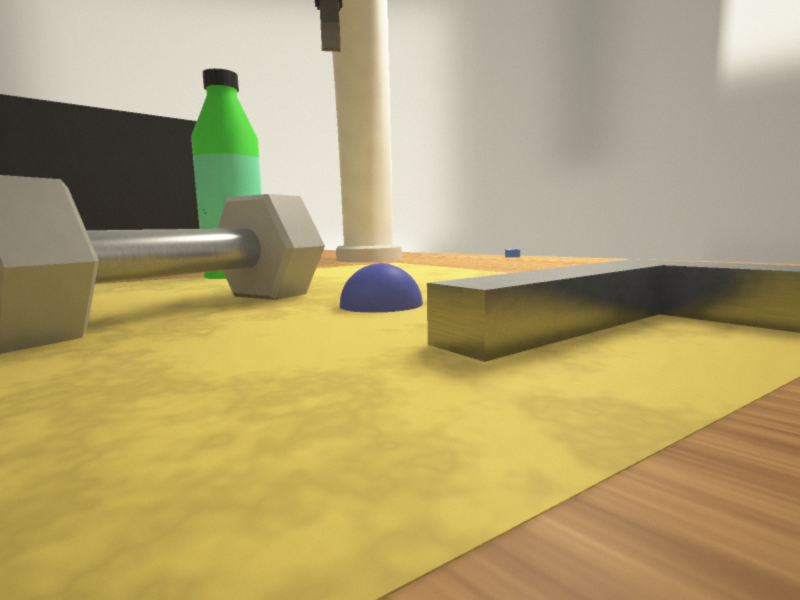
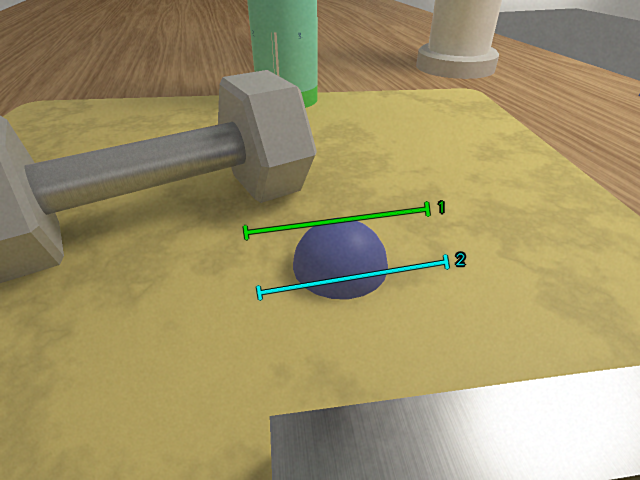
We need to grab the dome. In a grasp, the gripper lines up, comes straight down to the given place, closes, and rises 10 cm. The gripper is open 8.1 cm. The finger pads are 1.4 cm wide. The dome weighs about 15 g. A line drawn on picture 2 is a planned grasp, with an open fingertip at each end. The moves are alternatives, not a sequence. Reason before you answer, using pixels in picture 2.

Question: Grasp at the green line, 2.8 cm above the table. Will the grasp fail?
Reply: Open fingertips: [245, 232] and [427, 209]
Way in: clear.
Between the pads: nothing. They close 0.6 cm short of it.
Answer: Yes.

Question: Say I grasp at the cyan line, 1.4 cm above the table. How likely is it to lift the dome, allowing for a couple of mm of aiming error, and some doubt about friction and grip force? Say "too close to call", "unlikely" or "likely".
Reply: Open fingertips: [259, 292] and [446, 261]
Way in: clear.
The fingers overlap it by 0.2 cm from their tips.
They only catch its edge, so the first finger pushes it aside.
Answer: unlikely
